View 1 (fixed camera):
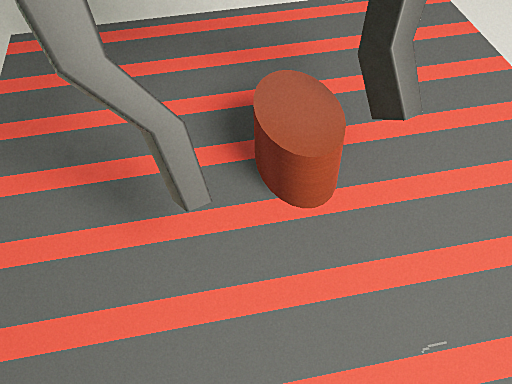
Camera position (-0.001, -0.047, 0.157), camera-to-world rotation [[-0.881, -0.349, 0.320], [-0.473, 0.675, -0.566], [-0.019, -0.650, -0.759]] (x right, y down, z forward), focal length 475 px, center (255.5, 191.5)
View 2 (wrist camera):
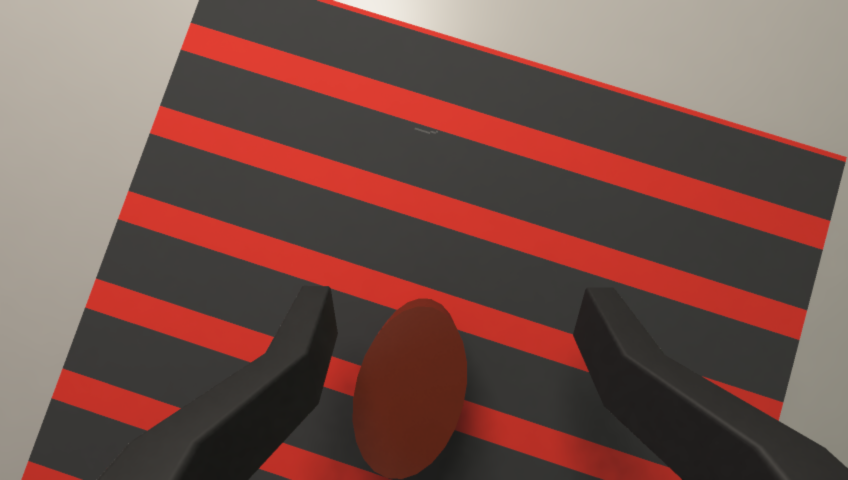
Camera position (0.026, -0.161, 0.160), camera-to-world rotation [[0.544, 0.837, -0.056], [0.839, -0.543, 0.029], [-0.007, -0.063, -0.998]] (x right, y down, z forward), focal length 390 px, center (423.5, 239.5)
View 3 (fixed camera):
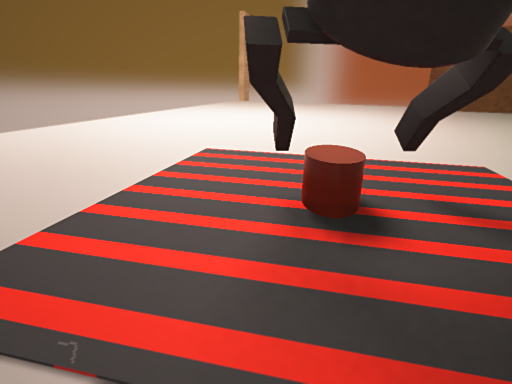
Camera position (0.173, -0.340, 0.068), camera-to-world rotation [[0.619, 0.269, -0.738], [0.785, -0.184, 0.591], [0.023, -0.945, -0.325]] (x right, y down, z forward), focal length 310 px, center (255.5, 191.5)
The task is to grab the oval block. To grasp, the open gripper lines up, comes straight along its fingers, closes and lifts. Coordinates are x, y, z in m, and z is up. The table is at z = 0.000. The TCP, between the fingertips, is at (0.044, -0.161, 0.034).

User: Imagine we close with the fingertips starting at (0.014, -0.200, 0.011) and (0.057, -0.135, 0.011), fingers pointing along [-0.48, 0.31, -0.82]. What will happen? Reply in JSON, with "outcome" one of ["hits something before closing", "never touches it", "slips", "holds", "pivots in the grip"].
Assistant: {"outcome": "holds"}
